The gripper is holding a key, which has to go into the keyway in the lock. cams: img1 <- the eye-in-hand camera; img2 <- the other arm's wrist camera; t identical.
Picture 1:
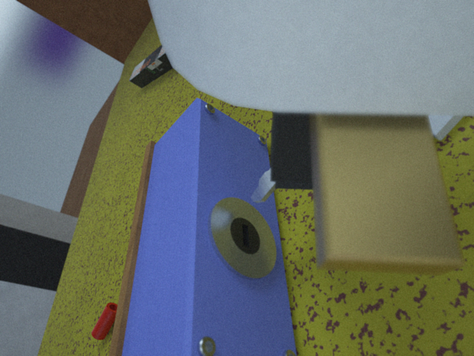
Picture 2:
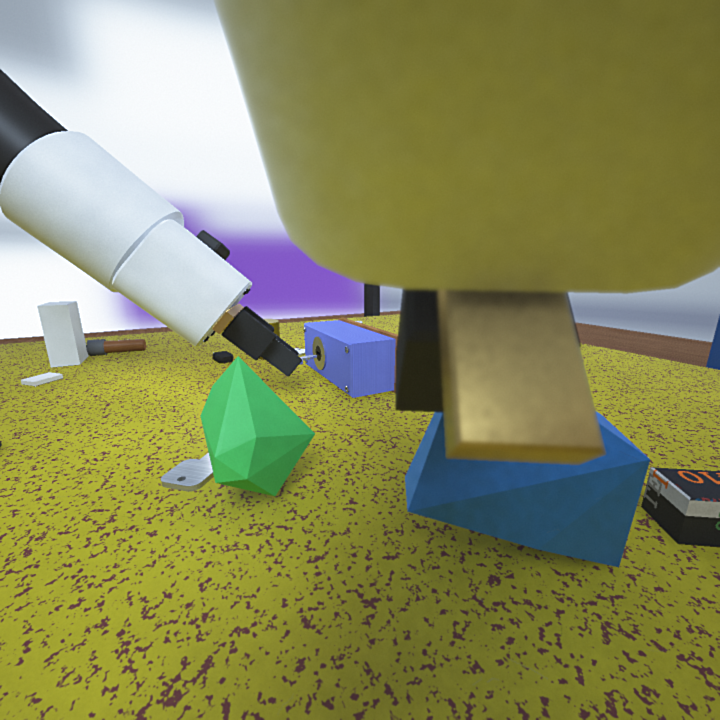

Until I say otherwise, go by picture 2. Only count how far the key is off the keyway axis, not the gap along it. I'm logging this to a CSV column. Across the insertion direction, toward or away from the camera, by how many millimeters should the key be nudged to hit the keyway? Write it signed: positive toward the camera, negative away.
-11
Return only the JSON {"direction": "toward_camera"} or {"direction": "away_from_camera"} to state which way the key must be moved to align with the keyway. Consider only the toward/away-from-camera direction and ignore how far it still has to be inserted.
{"direction": "away_from_camera"}
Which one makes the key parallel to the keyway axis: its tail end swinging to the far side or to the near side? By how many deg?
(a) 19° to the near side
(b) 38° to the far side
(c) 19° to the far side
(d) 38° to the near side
c
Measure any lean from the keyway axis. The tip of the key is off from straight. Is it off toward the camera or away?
away
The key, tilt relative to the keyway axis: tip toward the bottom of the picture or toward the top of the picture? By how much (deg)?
up, 4°
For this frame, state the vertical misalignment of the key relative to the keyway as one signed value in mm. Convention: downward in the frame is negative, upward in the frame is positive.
-2 mm
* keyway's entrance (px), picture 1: (245,235)
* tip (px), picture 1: (253,200)
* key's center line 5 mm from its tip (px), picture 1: (262,189)
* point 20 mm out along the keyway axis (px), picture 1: (287,209)
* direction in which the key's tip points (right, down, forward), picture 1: [-0.58, 0.74, 0.34]
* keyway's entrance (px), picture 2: (318,353)
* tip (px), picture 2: (316,356)
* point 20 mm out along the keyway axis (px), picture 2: (296,355)
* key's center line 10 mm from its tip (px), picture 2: (306,357)
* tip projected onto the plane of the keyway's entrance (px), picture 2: (323,355)
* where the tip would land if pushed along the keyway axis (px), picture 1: (242,208)
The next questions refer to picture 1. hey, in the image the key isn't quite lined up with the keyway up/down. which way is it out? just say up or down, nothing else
up
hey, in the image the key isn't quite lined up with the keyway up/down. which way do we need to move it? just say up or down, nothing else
down
